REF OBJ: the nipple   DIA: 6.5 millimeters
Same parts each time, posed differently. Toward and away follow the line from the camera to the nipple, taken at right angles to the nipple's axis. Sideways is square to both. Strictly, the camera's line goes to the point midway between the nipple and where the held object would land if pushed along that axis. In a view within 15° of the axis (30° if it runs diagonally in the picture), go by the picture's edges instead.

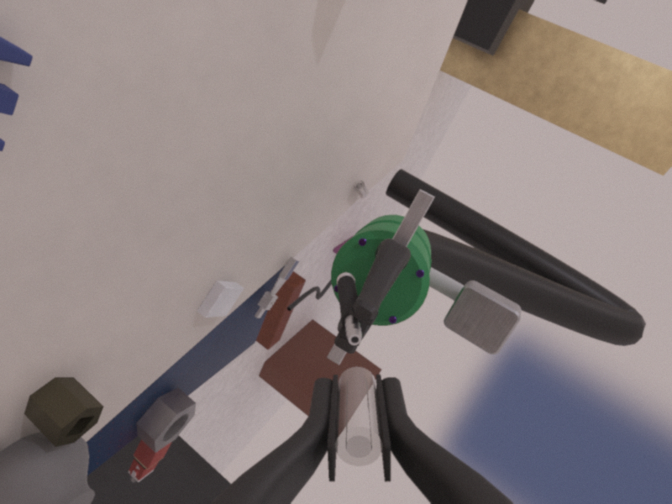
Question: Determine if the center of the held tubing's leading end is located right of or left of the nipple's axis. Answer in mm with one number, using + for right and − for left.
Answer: -1.4
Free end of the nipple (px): (354, 339)
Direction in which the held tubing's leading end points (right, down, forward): [0.04, -0.24, 0.97]
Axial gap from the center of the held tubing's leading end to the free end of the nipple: 26.0 mm

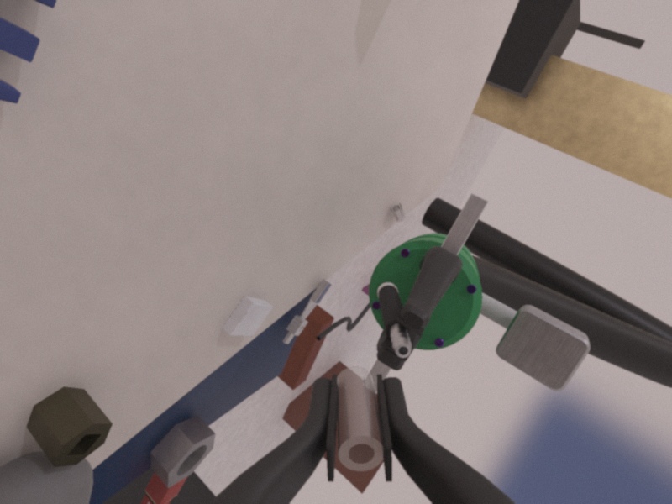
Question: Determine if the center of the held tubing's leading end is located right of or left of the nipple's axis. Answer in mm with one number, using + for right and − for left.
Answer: -17.4
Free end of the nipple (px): (403, 350)
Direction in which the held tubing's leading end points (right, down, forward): [-0.01, -0.33, 0.94]
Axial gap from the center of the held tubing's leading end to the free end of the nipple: 1.9 mm

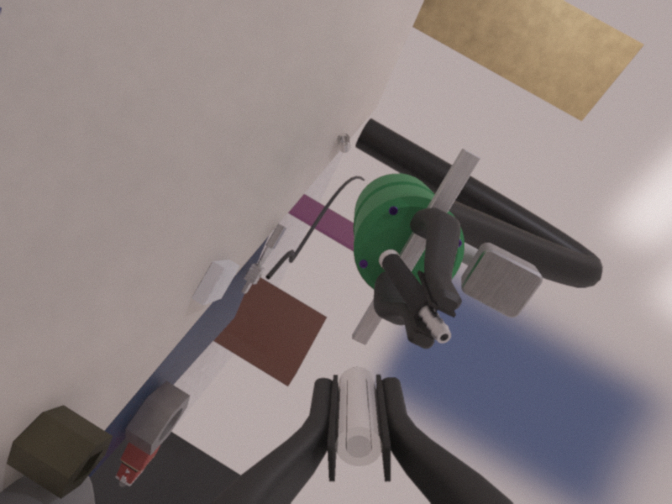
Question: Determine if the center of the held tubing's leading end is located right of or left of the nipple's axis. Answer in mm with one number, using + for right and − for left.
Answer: -33.3
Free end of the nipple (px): (444, 337)
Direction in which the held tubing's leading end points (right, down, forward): [0.04, -0.24, 0.97]
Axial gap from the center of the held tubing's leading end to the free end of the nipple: 2.1 mm
